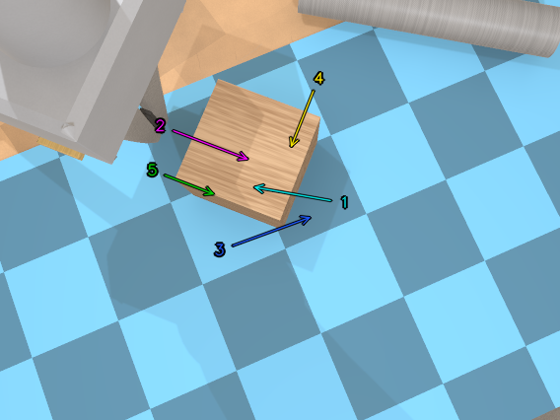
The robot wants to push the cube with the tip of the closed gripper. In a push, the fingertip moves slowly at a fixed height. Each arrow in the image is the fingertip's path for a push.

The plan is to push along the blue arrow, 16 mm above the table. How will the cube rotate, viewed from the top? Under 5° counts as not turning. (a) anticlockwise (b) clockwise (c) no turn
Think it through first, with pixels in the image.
The push goes from (232, 245) to (309, 217).
In the image, it goes mostly right.
The center of mass is at (252, 159). Projected to the push's height, it's at (254, 164).
The push's line passes below the center of mass.
Pushing right, below the center of mass, turns it counterclockwise.
Answer: a
